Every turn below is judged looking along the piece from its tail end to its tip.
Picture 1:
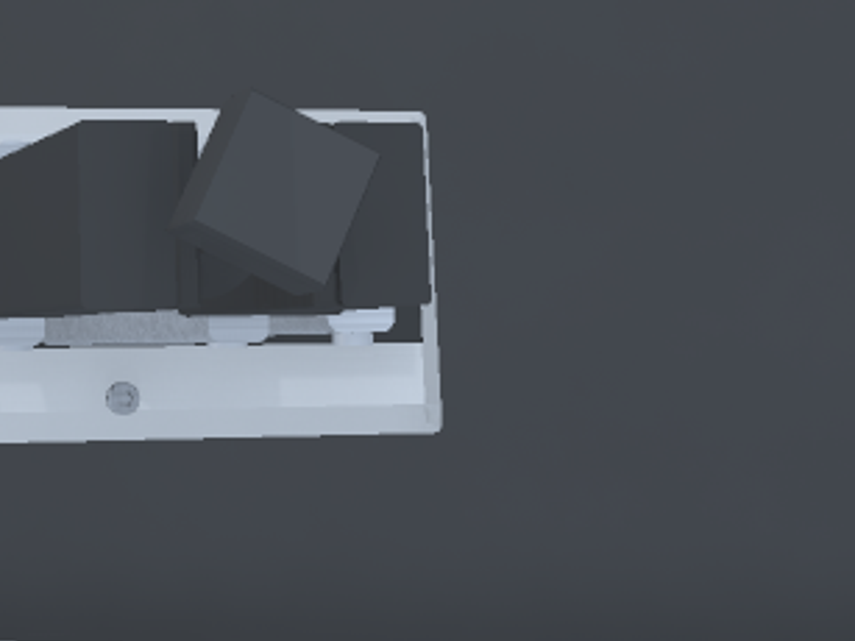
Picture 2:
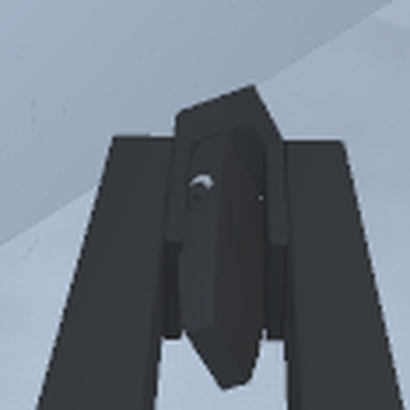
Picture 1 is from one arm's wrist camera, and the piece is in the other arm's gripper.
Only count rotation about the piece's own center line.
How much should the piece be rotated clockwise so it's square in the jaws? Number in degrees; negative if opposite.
26

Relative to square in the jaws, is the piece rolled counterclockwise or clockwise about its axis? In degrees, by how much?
counterclockwise, 26 deg
